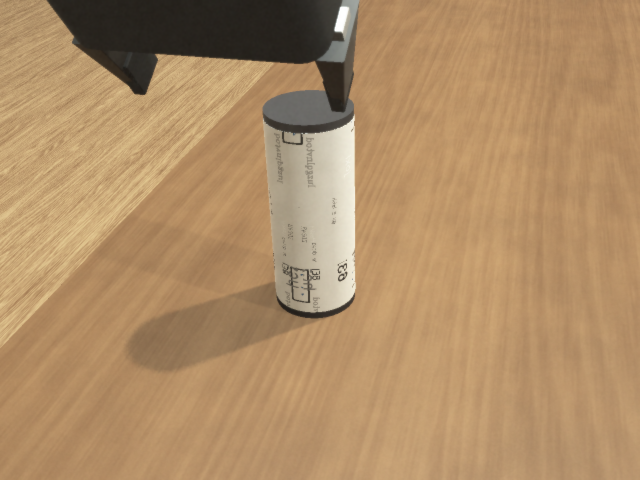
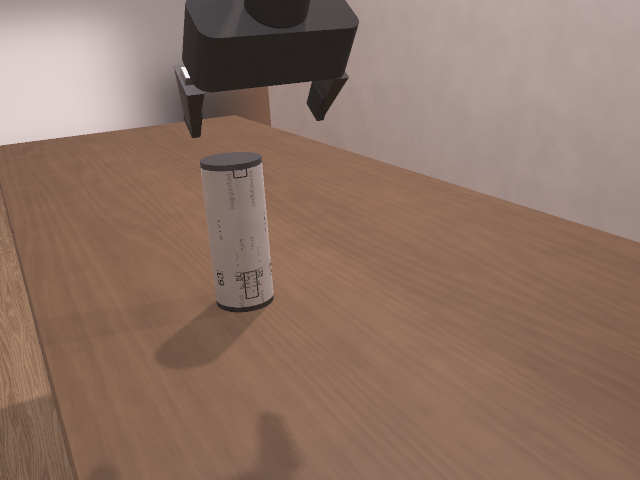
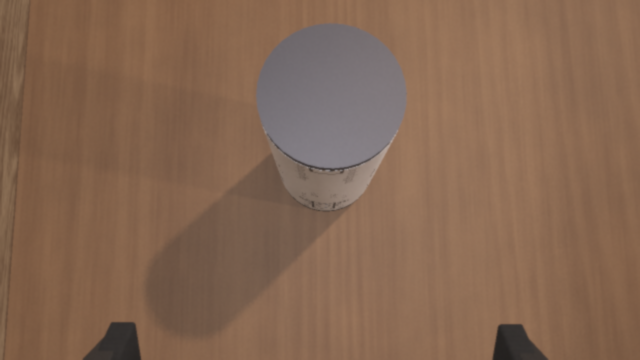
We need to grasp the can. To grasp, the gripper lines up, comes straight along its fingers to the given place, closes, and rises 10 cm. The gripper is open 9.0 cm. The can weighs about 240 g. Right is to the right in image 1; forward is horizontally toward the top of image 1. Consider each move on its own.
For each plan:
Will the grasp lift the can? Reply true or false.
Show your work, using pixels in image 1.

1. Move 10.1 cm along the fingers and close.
Open fingertips: (218, 177) and (366, 194)
Their height above the table: 9.5 cm
Way in: clear.
The fingers overlap it by 1.4 cm from their tips.
They meet a corner or a slope.
That's too steep for friction to hold.
Answer: false

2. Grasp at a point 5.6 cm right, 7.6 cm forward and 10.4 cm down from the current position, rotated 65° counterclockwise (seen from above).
Open fingertips: (308, 228) and (400, 172)
Their height above the table: 7.3 cm
Way in: clear.
The fingers overlap it by 2.0 cm from their tips.
They only catch its edge, so the first finger pushes it aside.
Answer: false
